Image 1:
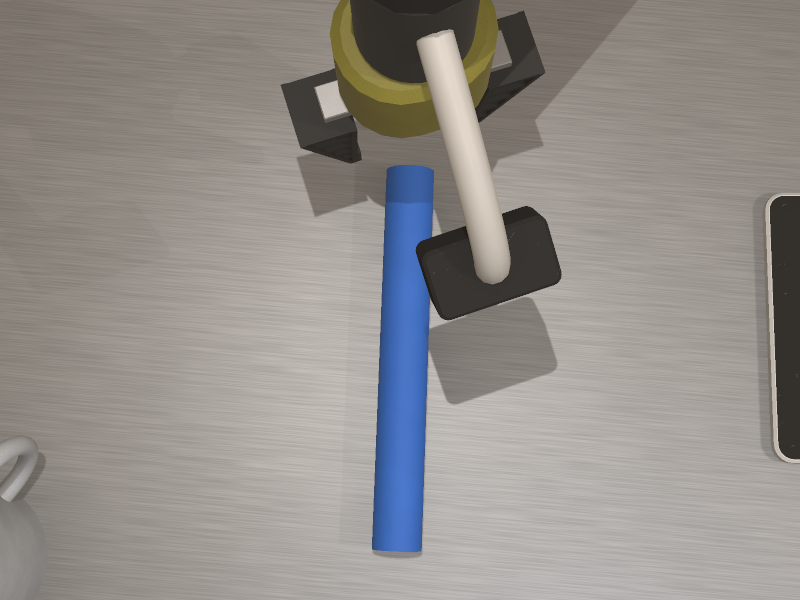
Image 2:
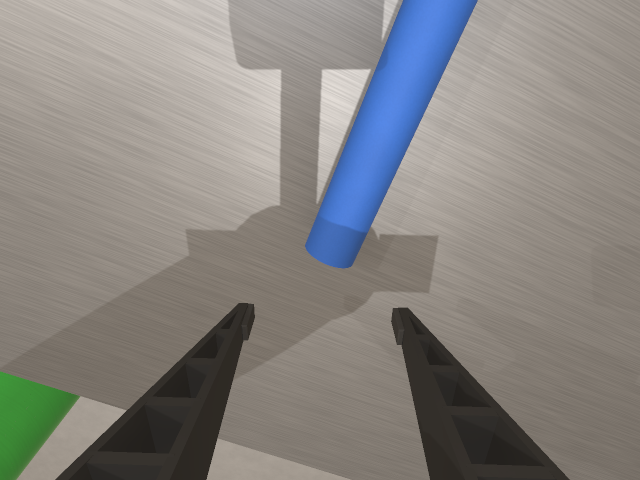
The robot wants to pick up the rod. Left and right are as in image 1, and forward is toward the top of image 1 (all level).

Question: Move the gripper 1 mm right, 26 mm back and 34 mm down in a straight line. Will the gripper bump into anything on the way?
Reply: No.
